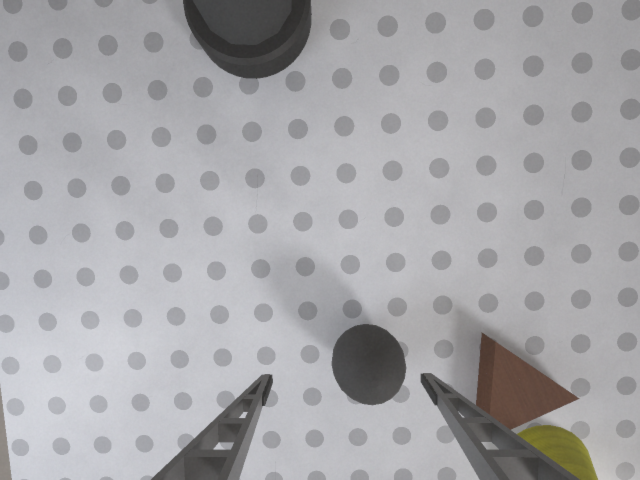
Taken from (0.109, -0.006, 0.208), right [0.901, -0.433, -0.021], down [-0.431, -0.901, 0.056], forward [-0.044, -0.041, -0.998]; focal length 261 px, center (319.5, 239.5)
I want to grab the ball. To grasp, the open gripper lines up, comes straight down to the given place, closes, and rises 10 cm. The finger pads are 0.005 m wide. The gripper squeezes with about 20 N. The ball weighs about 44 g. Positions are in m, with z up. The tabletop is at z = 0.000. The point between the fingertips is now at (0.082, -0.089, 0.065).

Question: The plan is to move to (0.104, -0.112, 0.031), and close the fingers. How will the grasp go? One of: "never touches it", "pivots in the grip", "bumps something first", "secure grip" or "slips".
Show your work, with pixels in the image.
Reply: Open fingertips: (326, 366) and (445, 365)
Their height above the table: 0.031 m
Way in: clear.
The fingers overlap it by 0.021 m from their tips.
Width at the pads: 0.050 m
Once gripped, the pads press on it about 10° from head-on.
Weight: about 44 g
Center of mass: (367, 361), 0.002 m horizontally from the middle of where it's gripped
The pads can hold that.
Answer: secure grip
